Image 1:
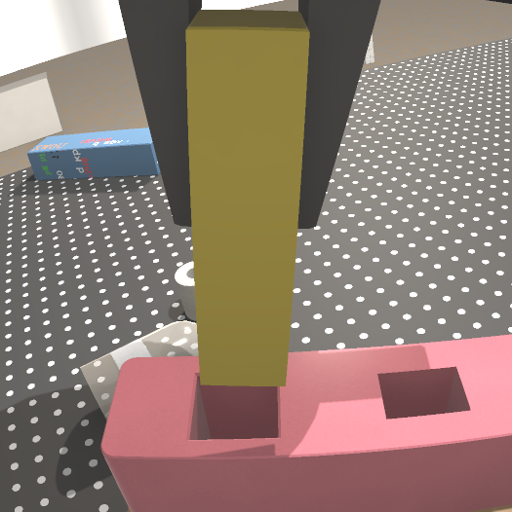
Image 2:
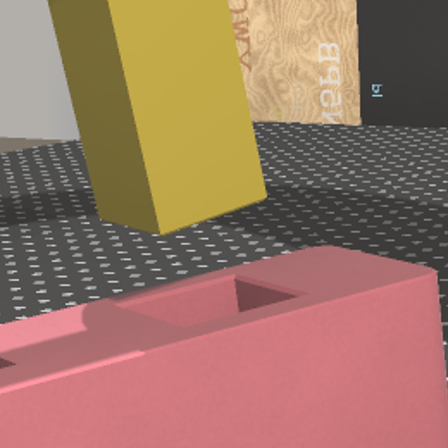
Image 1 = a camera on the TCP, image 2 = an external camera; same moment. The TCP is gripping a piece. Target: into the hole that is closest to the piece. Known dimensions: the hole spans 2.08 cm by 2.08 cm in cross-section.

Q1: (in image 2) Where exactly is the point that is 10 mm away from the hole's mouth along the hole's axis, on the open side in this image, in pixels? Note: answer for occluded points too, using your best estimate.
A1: (202, 234)

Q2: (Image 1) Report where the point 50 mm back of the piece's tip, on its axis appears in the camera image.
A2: (246, 155)

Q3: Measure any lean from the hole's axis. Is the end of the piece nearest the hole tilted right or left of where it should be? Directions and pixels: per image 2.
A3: right

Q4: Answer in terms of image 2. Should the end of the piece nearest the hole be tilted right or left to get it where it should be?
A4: left

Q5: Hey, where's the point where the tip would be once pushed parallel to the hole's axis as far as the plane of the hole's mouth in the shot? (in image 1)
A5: (249, 399)

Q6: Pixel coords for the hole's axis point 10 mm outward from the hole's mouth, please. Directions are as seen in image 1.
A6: (230, 376)

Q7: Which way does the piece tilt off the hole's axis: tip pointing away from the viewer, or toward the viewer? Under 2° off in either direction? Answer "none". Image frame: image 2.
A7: Away

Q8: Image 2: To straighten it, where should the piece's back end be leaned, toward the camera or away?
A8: It should be leaned away from the camera.

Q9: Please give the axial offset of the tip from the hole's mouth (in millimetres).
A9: 14.6 mm

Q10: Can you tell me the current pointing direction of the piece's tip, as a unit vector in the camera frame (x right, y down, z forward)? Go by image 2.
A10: [0.17, 0.89, 0.42]

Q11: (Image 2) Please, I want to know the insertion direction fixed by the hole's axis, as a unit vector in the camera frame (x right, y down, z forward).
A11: [0.10, 0.93, 0.36]

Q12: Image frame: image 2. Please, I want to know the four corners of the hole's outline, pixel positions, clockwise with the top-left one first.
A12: (118, 304), (233, 275), (304, 293), (185, 325)

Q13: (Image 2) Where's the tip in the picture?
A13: (183, 210)

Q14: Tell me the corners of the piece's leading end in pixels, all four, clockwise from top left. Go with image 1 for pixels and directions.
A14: (208, 331), (281, 333), (283, 386), (202, 384)

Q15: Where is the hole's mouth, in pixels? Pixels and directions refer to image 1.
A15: (235, 404)

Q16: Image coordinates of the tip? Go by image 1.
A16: (243, 358)

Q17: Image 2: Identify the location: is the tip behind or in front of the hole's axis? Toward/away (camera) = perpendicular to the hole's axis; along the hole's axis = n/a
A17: In front

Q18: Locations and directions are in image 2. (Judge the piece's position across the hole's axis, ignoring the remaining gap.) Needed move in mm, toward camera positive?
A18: -2.9 mm

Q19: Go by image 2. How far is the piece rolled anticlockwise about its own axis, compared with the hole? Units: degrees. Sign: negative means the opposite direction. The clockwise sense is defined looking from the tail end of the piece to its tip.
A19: 0.7

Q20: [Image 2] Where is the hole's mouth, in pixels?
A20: (210, 299)

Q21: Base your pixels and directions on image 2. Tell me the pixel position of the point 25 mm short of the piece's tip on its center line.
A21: (146, 42)

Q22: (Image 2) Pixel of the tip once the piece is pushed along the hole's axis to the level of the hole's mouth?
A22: (196, 305)

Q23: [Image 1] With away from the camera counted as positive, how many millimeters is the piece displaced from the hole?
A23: 1.0 mm
